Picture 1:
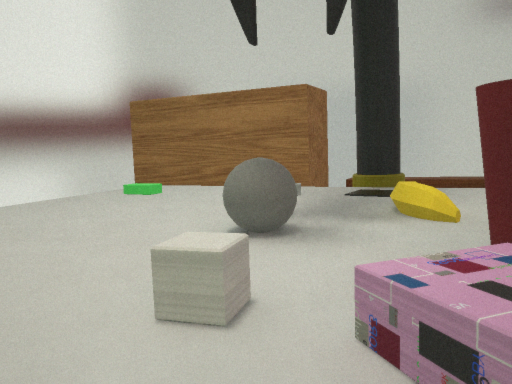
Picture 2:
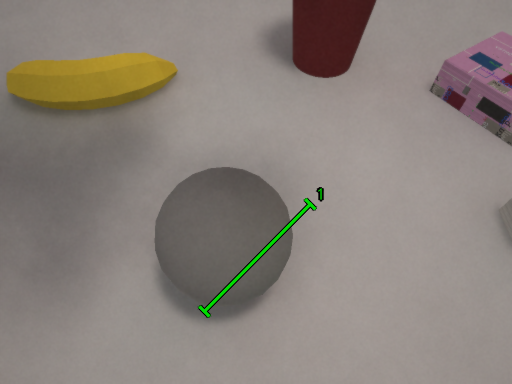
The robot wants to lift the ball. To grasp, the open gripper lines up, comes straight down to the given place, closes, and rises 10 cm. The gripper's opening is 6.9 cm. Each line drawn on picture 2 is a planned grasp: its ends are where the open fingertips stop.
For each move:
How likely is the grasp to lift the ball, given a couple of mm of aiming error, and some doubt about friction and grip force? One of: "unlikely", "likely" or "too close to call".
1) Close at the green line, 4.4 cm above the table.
unlikely
